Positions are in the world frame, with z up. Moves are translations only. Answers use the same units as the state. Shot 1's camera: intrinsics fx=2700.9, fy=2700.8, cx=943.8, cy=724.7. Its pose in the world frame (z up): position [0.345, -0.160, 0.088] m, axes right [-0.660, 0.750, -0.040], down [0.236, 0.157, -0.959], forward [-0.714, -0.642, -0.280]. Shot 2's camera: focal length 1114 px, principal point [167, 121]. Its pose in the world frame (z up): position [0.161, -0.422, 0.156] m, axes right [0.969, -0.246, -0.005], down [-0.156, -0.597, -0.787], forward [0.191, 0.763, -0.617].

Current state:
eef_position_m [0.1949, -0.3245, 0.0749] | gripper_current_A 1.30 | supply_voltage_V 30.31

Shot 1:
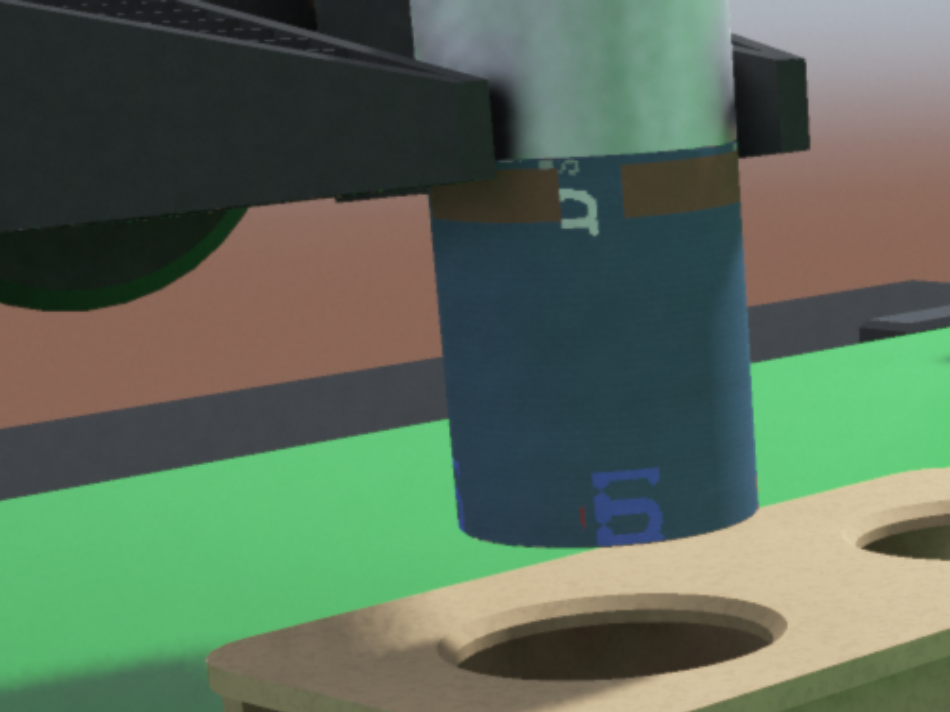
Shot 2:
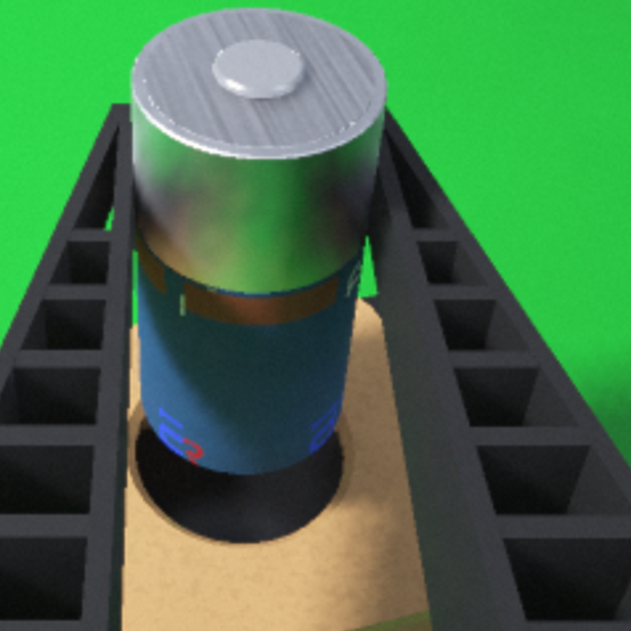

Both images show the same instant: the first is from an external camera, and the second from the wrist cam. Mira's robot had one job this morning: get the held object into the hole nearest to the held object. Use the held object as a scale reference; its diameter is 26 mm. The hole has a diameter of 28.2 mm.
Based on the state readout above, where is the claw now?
[0.1949, -0.3245, 0.0749]
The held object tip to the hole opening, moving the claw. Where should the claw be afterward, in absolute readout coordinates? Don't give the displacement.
[0.1949, -0.3252, 0.0644]
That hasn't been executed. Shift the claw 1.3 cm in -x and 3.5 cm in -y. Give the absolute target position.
[0.1819, -0.3595, 0.0749]
